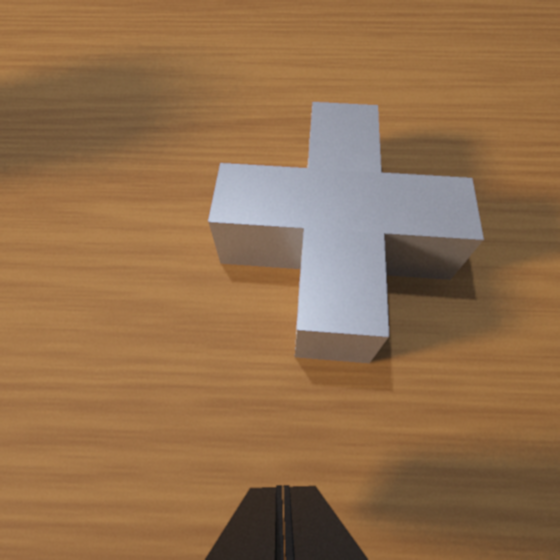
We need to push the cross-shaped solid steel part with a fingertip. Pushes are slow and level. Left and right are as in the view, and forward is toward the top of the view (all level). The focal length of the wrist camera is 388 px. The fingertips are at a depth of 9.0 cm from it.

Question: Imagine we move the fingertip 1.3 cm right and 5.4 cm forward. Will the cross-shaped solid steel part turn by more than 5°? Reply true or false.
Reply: false

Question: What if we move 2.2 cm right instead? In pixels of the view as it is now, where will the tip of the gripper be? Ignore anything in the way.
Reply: (377, 514)
